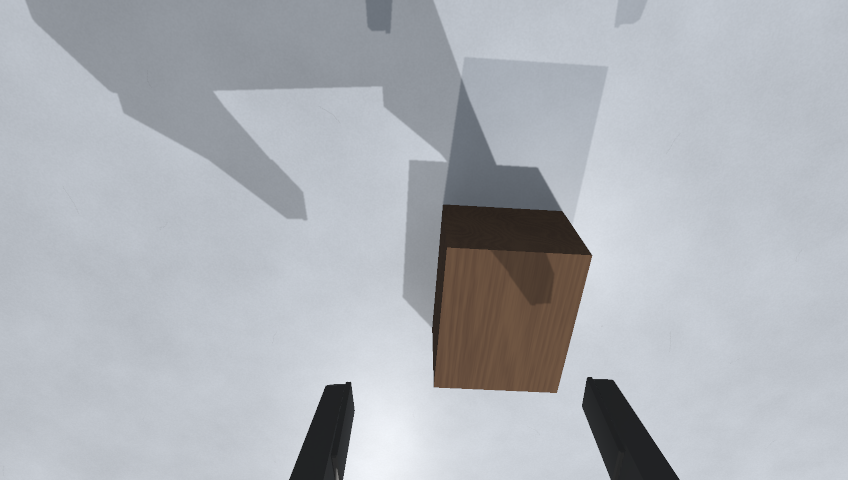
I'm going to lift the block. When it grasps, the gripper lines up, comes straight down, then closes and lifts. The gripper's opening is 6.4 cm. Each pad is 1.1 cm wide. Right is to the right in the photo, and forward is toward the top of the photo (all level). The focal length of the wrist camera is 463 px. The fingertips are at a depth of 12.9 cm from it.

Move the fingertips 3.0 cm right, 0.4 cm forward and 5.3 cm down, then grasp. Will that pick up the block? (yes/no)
no

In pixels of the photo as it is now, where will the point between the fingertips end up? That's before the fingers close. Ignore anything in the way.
(535, 280)

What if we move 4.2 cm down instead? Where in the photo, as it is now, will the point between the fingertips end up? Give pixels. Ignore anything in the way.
(458, 305)

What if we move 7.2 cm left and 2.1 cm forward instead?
(191, 332)

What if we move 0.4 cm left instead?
(454, 393)

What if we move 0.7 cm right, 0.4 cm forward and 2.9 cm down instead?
(481, 318)
